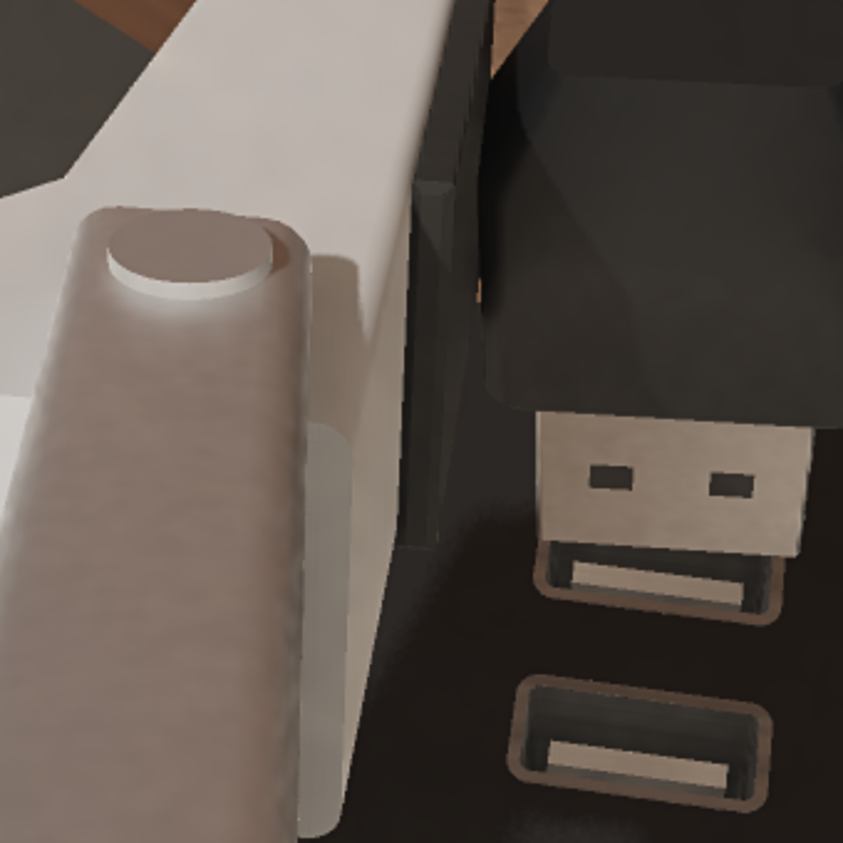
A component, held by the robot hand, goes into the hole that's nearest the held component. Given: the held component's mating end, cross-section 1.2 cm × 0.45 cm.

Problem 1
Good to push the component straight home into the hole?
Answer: Not yet. Swing the component's rear end 2.5° right, pivoting on its tip. Roll it 2.7° clockwise, as seen from its rear end. Then slide it straight in.
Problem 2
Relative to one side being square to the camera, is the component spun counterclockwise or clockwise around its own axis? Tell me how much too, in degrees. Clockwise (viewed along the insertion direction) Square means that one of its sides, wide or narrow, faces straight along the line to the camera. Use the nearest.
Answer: Counterclockwise, 0.4°
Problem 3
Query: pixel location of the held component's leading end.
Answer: [669, 510]
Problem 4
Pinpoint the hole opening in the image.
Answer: [640, 742]
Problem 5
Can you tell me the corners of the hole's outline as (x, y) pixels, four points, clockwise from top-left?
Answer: [530, 684], [760, 715], [753, 802], [518, 769]
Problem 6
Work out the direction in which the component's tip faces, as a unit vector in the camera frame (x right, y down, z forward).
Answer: [0.05, 0.64, 0.77]
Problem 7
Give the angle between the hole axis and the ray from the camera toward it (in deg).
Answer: 26.4°
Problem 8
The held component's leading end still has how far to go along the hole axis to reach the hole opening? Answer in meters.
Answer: 0.0239 m
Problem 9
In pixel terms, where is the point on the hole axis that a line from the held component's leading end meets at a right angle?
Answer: [673, 511]
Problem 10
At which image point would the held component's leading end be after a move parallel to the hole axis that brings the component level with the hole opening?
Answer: [636, 741]
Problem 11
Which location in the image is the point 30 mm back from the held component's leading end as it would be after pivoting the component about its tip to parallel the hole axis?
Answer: [728, 86]
